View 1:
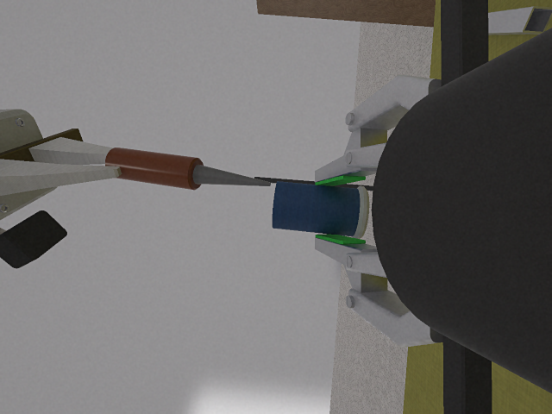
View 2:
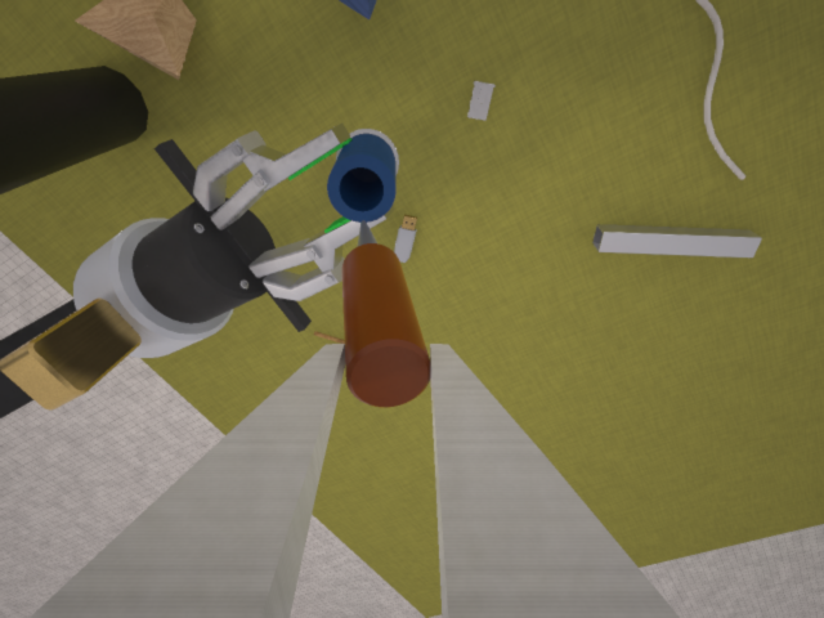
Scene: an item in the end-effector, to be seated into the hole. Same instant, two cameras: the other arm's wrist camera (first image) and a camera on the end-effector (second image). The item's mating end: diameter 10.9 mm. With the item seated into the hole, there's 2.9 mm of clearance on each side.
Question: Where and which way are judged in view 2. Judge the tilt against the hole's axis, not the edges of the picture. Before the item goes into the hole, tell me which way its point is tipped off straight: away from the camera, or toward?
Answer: Away

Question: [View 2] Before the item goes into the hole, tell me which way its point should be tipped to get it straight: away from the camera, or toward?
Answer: Toward

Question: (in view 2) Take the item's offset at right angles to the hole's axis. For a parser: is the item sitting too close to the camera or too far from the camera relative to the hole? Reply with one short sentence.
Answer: It is too far from the camera.

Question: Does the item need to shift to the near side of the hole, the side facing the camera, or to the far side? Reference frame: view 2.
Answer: near

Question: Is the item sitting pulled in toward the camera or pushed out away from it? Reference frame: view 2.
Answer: Pushed out away from the camera, 11.5 mm.

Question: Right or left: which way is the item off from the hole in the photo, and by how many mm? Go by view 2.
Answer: Right, 3.0 mm

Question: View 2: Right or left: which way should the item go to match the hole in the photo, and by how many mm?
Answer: Left, 3.0 mm

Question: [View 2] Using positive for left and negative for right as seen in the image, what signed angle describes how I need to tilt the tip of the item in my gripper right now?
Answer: -6.4°

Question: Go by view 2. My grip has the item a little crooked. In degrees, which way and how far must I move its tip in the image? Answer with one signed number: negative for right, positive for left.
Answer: -6.4°
